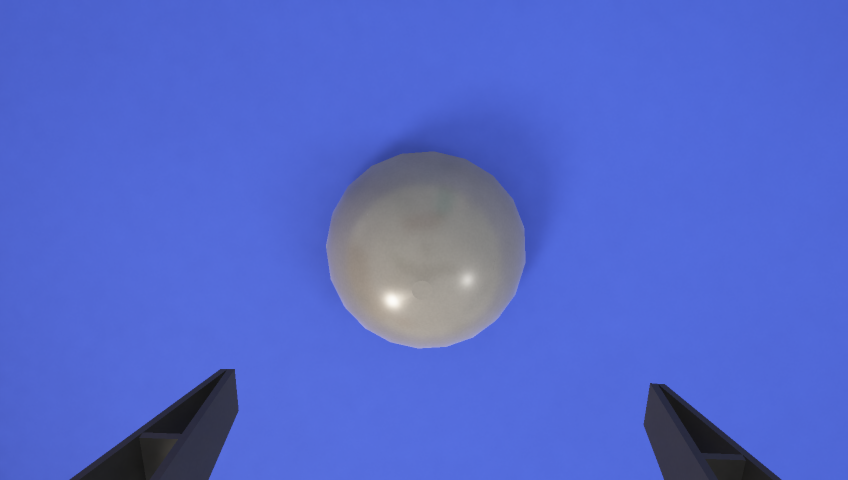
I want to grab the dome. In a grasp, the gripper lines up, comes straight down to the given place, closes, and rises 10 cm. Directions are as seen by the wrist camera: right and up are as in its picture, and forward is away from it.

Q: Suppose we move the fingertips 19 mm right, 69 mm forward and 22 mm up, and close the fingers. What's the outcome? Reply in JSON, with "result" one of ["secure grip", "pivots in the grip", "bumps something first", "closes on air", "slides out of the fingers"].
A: {"result": "bumps something first"}

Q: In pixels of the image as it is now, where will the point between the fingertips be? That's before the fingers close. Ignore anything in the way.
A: (491, 281)

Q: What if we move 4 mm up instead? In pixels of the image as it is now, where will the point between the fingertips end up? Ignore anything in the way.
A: (439, 380)

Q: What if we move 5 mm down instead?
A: (439, 417)
